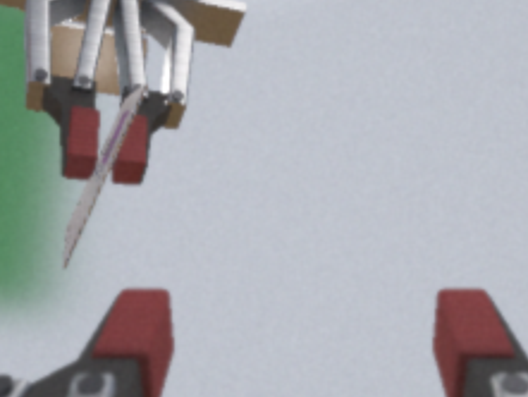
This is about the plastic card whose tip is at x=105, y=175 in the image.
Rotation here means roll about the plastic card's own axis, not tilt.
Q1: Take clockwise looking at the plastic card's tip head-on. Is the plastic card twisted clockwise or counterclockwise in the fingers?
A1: clockwise
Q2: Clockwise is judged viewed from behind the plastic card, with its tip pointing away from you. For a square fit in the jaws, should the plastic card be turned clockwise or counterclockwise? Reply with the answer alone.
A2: clockwise
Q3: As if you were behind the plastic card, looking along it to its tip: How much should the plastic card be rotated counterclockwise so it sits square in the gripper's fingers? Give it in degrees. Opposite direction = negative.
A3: -17
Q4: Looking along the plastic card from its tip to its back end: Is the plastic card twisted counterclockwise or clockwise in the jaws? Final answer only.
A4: clockwise
